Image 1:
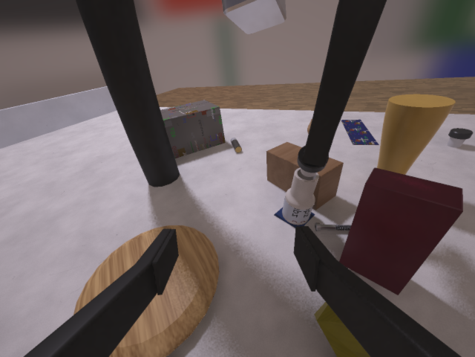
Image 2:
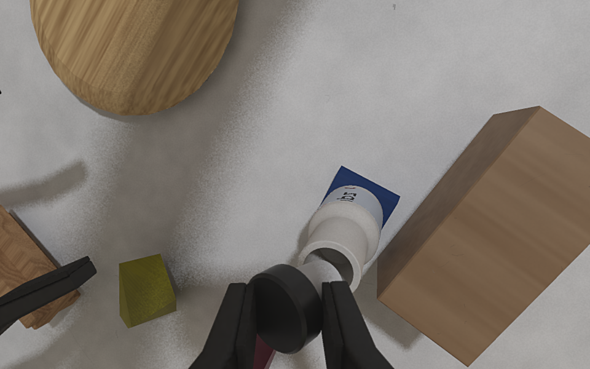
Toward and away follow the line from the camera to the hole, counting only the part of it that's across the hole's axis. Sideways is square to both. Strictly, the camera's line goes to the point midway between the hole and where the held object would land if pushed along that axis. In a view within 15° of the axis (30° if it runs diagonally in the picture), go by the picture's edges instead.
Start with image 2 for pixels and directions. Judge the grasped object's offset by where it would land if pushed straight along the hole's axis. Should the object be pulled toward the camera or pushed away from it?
pulled
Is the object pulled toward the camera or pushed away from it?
pushed
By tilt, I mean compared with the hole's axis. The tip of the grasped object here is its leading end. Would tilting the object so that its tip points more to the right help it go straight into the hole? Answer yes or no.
no
